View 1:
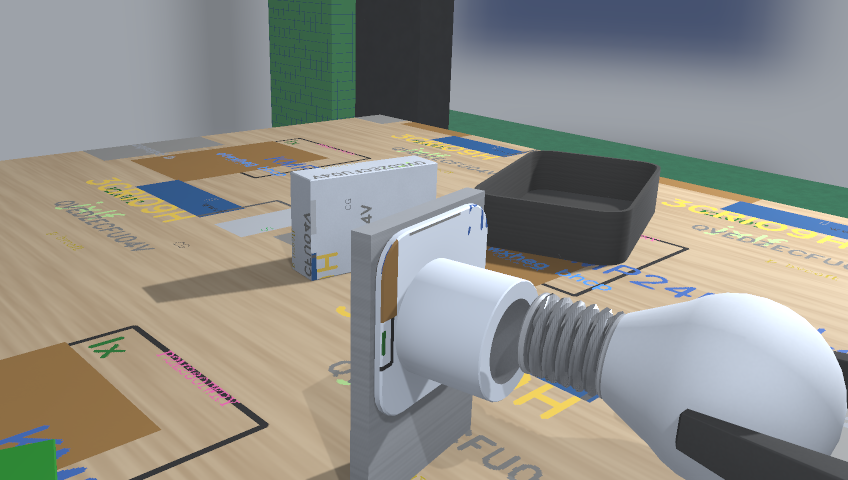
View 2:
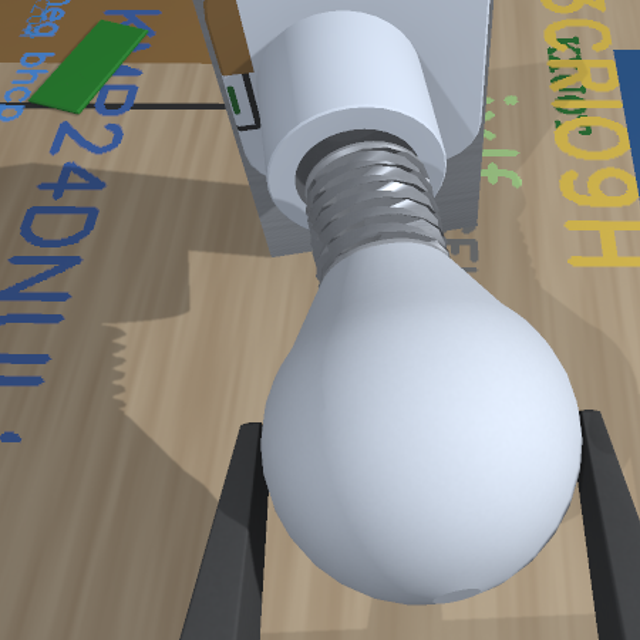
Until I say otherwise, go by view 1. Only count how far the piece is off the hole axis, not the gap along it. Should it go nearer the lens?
No
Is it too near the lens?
Yes
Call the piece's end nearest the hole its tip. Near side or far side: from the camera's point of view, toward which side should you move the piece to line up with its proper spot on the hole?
Far side
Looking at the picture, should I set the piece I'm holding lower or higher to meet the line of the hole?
lower
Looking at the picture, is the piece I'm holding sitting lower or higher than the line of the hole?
higher
